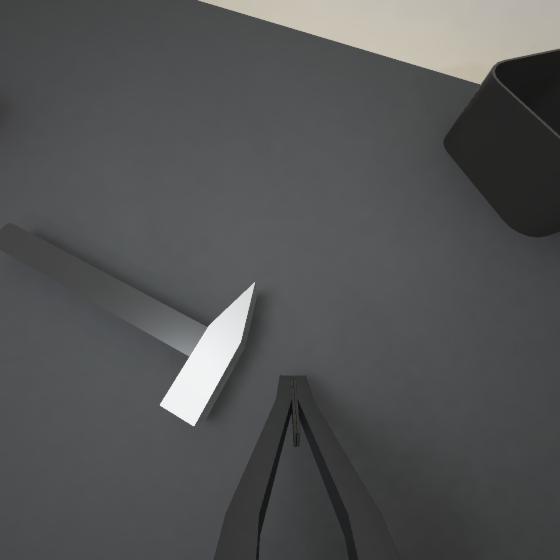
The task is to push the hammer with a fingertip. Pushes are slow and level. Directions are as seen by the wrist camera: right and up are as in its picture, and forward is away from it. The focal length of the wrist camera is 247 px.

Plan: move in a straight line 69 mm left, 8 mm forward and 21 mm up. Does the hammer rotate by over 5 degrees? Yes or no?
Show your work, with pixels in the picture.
The push goes from [292, 381] to [192, 345].
In the picture, it goes mostly left.
The center of mass is at [200, 347].
The push's line passes through the center of mass.
Pushing left, through the center of mass, slides it with almost no turn.
Answer: No

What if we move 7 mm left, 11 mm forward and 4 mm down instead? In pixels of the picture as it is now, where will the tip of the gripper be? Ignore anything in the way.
[282, 380]

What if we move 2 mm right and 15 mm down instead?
[295, 404]
